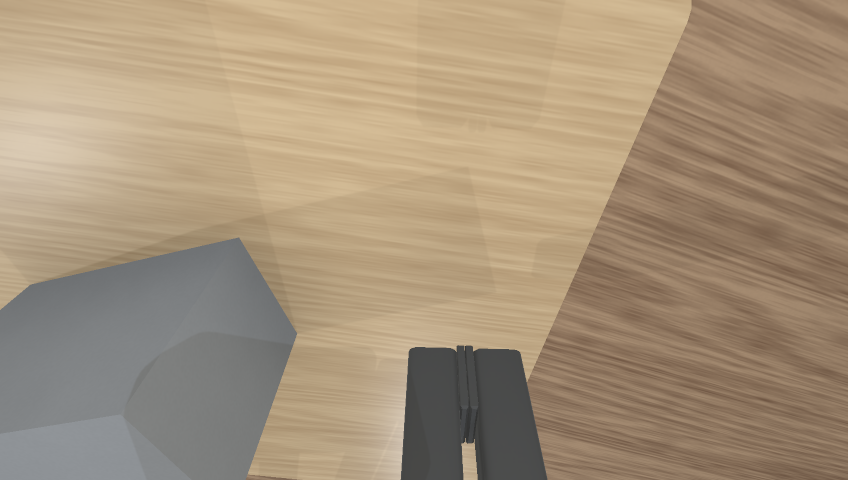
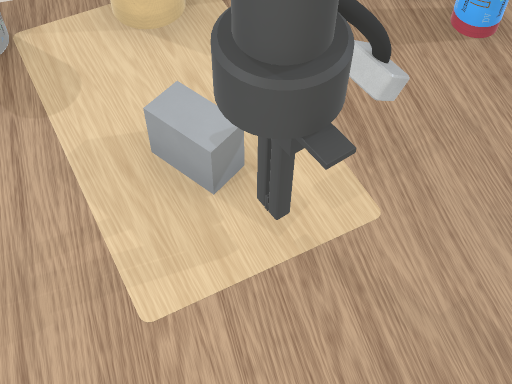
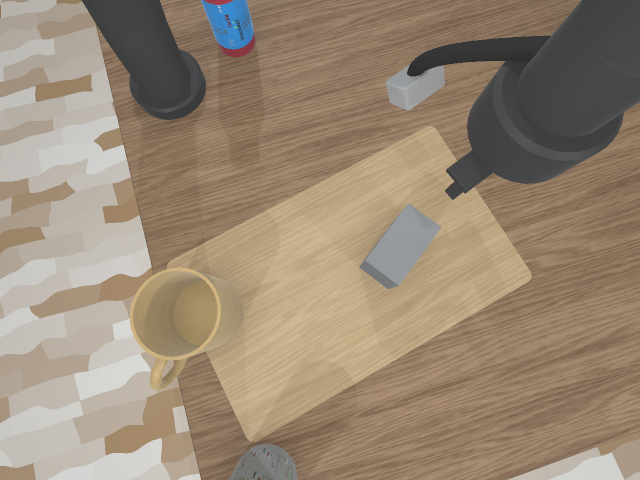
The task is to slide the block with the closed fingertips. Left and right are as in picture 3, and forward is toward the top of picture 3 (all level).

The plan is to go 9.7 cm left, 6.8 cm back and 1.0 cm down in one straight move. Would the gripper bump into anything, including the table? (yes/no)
yes
